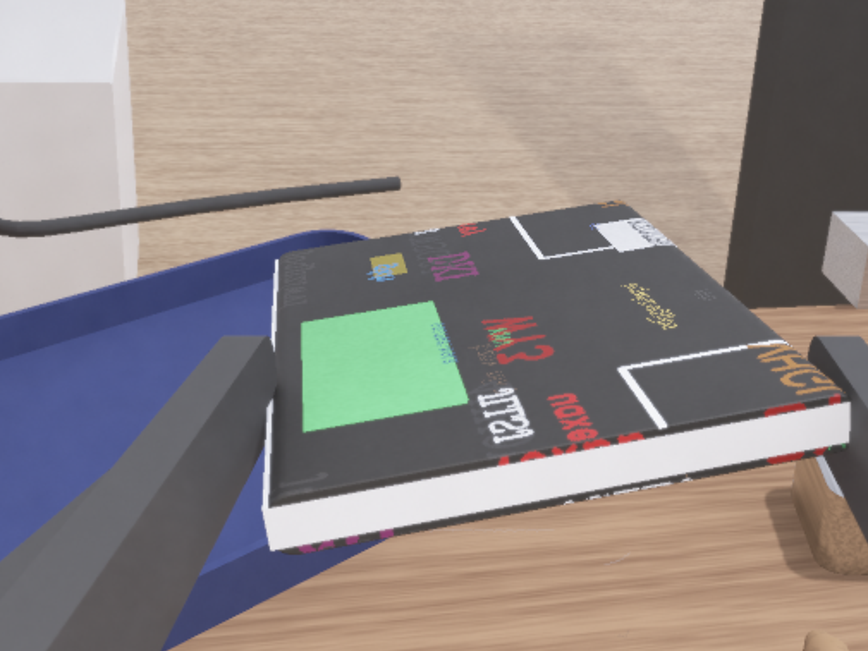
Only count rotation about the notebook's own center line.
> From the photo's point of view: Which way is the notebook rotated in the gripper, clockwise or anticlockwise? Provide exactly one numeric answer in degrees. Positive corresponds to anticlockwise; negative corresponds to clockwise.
+7
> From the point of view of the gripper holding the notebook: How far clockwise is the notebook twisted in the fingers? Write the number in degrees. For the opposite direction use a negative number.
-7
